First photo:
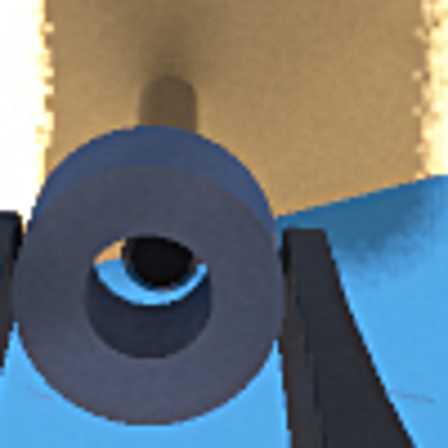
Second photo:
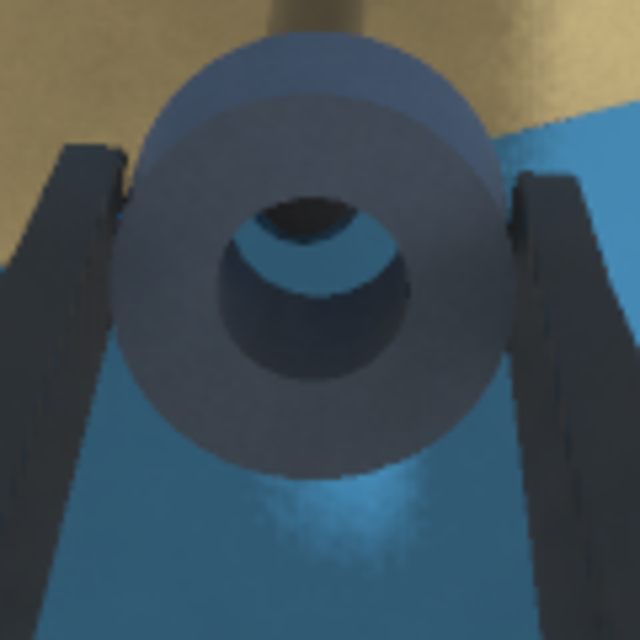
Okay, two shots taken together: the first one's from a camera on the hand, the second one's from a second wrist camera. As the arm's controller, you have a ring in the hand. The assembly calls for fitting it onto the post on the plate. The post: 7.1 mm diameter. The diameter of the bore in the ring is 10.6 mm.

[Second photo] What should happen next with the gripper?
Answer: It's lined up and straight, so guide it straight on.
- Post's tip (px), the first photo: [161, 257]
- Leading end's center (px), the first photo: [151, 246]
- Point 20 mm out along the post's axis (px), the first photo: [157, 345]
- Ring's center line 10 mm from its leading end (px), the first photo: [148, 286]
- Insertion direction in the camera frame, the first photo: [0.00, -0.18, 0.98]
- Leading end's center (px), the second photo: [318, 211]
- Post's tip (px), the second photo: [303, 192]
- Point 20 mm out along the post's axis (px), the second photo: [292, 318]
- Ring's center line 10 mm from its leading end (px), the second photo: [313, 272]
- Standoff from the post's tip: 0.2 mm
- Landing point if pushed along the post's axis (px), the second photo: [318, 209]
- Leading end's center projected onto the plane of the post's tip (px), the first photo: [151, 246]
